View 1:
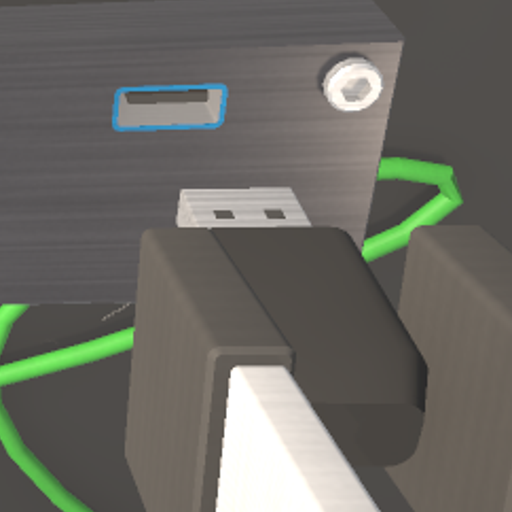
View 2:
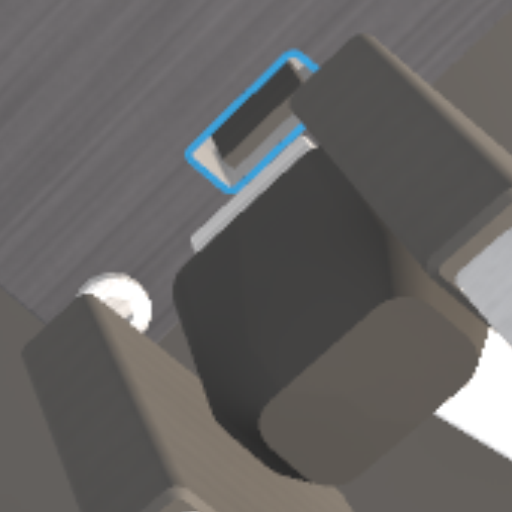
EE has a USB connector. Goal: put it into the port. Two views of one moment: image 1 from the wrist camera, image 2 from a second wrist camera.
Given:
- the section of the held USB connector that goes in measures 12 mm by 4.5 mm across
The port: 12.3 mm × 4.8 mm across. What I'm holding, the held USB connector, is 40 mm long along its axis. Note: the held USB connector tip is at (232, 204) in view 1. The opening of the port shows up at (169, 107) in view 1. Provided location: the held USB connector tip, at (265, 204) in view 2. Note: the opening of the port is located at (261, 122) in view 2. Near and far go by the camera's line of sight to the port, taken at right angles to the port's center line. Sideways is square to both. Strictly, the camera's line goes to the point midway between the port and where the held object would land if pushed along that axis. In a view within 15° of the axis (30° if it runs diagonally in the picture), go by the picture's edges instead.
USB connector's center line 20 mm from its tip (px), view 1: (282, 308)
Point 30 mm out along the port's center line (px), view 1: (230, 235)
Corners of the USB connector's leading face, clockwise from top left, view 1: (180, 188), (291, 186), (285, 221), (175, 222)
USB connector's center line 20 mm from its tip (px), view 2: (310, 287)
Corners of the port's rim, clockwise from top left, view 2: (190, 154), (292, 54), (334, 90), (231, 189)
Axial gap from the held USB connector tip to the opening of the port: 21 mm
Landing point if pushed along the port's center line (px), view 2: (227, 133)
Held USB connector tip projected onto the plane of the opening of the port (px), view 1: (189, 117)

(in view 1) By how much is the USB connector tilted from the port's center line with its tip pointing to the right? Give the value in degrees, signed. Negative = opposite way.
0

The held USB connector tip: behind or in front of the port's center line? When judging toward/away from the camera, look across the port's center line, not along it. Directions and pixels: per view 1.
Behind

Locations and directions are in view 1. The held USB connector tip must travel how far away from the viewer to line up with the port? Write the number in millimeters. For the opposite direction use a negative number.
-2

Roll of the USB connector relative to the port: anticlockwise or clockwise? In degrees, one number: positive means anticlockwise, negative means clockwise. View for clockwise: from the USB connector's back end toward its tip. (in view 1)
-1

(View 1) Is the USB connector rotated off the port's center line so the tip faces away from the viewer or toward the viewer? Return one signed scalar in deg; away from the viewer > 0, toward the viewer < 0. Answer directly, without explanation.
0
